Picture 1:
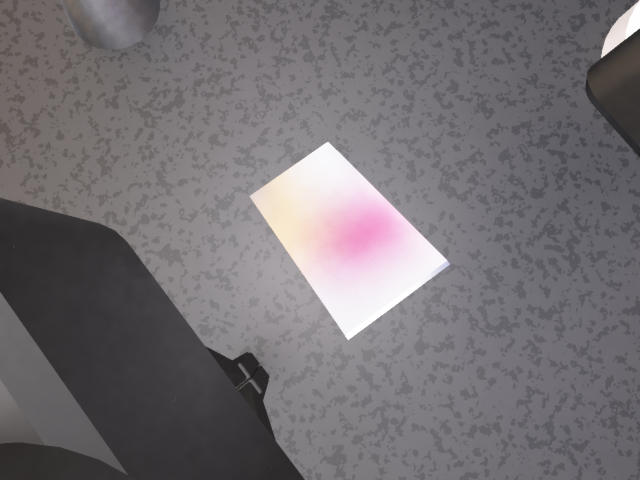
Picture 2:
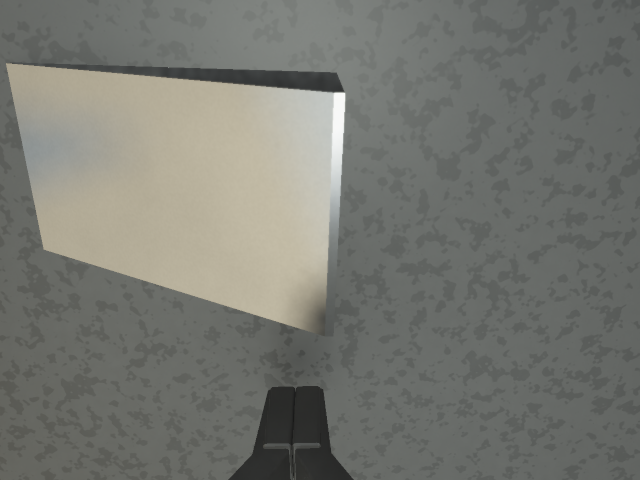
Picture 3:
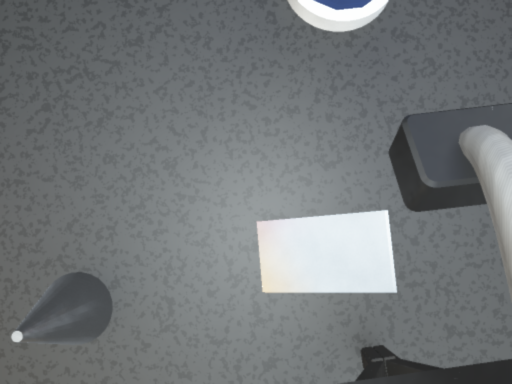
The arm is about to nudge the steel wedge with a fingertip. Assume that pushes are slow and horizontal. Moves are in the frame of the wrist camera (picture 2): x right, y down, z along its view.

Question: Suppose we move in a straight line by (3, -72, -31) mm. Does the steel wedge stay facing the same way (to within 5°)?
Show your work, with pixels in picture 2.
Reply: The push goes from (296, 404) to (301, 179).
In picture 2, it goes mostly up.
The center of mass is at (216, 181). Projected to the push's height, it's at (221, 173).
The push's line passes right of the center of mass.
Pushing up, right of the center of mass, turns it counterclockwise.
Answer: No
